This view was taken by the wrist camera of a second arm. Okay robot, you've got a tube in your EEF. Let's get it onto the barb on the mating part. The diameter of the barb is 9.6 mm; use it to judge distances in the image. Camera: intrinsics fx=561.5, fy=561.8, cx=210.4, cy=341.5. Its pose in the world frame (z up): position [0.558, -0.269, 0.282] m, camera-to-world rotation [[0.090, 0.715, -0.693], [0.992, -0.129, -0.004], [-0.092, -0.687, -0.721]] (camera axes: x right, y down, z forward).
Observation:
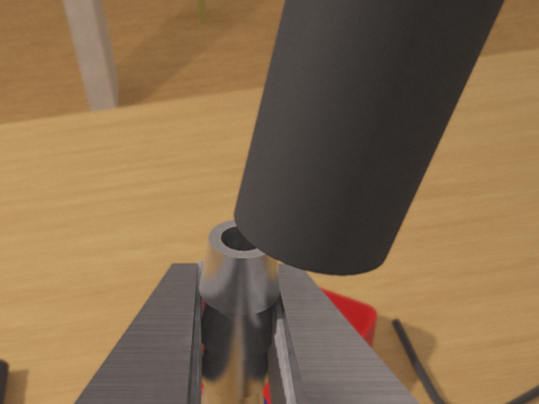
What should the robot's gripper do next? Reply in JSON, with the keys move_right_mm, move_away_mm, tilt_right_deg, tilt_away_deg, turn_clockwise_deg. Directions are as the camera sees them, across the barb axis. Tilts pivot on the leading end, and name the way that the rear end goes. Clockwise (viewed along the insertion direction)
{"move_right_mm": -6.5, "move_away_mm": 7.9, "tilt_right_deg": -10, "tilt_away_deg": -6, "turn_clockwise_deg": 0}

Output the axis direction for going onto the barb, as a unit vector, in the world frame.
[0.02, -0.11, -0.99]

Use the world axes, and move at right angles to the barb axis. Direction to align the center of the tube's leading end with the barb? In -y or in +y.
-y

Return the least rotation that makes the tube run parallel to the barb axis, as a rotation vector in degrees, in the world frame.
[11, 4, 0]
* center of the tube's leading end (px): (309, 232)
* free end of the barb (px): (242, 238)
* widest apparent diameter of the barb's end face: 68 px
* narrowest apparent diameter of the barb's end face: 39 px
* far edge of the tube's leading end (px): (308, 199)
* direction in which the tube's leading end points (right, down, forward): [-0.19, 0.75, 0.63]
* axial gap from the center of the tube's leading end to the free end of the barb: 7 mm
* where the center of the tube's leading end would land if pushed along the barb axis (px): (300, 289)
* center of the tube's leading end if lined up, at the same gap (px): (245, 183)
